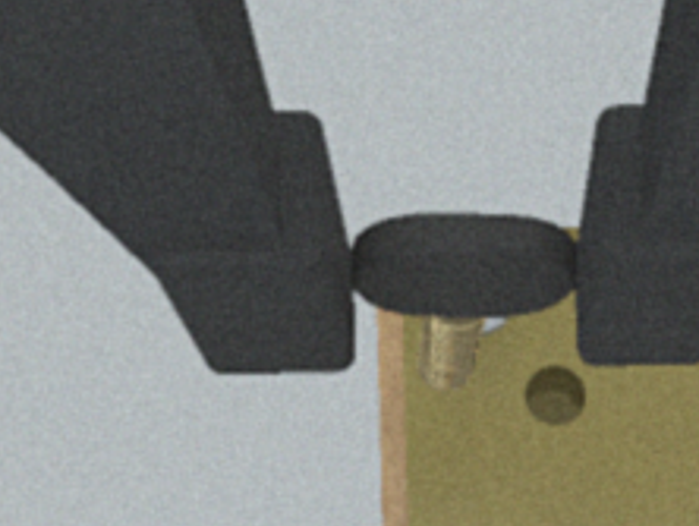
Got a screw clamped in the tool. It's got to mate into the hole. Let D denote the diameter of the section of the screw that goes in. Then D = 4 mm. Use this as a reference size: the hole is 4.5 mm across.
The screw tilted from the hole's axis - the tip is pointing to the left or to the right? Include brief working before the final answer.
Tip at [444, 366]
20 mm back along its center line: [471, 232]
If it were straight, that would be at [437, 274]
The difference has a component of 33.9 px to the right
At about 17.5 px/mm, that's 33.9 / 17.5 = 1.9 mm
Its tail end leans asin(1.9 / 20) = 5° that way, so its tip points to the left
Answer: Left
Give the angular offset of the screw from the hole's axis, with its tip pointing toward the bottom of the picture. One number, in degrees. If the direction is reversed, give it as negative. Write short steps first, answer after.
Tip at [444, 366]
20 mm back along its center line: [471, 232]
If it were straight, that would be at [437, 274]
The difference has a component of 43.9 px toward the top of the picture
At about 17.0 px/mm, that's 43.9 / 17.0 = 2.6 mm
Its tail end leans asin(2.6 / 20) = 7° that way, so its tip points toward the bottom of the picture
Answer: 7
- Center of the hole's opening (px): [555, 395]
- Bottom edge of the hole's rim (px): [555, 425]
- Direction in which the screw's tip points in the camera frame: [-0.14, 0.23, 0.96]
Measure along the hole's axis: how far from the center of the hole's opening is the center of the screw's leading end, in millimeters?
Unclear when looking along the axis: roughly 0 to 11 mm. A side view would help.
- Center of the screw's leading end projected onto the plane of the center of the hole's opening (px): [447, 396]
